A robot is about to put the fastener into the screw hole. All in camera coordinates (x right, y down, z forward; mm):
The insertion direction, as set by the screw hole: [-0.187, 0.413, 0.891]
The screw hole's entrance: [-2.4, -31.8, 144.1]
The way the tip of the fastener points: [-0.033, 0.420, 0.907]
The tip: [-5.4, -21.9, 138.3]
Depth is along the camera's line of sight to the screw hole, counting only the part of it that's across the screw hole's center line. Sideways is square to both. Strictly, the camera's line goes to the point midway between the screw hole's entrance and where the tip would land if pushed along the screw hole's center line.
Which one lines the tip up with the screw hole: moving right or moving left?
right

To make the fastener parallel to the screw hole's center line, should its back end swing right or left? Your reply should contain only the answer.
right

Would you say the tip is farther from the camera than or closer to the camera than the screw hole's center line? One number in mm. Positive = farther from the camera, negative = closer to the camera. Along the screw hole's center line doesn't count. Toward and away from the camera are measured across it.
-12
